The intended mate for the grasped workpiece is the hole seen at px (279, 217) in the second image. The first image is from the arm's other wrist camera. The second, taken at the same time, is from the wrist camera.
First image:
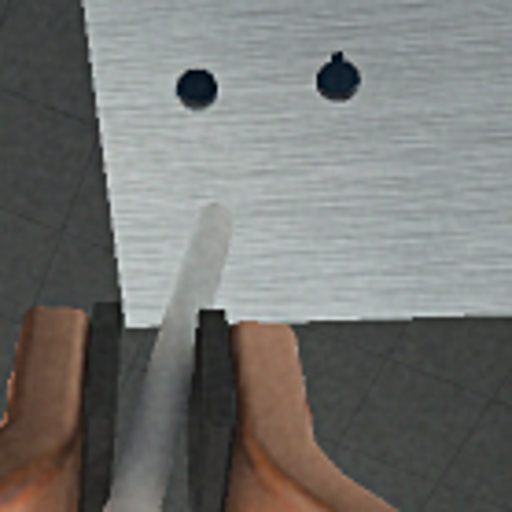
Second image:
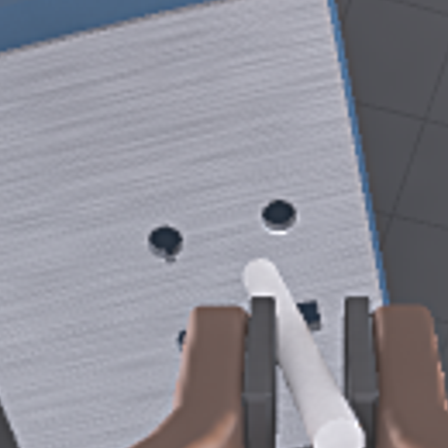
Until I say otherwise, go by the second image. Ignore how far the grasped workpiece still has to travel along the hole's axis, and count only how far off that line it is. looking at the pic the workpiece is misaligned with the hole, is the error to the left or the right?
to the left
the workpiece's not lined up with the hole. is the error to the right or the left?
to the left
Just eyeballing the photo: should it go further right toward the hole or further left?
It should go further right.
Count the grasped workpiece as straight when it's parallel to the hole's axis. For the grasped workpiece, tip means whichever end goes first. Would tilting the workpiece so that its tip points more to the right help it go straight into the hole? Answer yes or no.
yes
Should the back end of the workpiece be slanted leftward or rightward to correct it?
It should be slanted leftward.
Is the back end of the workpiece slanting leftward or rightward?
It slants rightward.
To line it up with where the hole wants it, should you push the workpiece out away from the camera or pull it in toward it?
Push out
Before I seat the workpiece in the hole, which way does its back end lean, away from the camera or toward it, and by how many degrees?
Toward the camera, by 10 degrees.
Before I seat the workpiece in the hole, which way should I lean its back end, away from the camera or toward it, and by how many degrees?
Away from the camera, by 10 degrees.
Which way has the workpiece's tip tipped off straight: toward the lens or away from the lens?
Away from the lens, by 10°.
